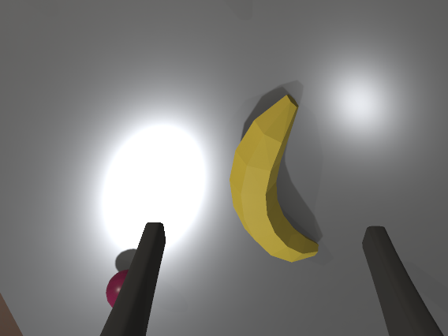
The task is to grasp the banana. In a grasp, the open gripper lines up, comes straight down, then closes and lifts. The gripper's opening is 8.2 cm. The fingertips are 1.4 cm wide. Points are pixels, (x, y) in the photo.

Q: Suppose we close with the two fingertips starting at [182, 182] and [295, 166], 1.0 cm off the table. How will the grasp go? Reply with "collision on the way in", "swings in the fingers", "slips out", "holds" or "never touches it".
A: holds
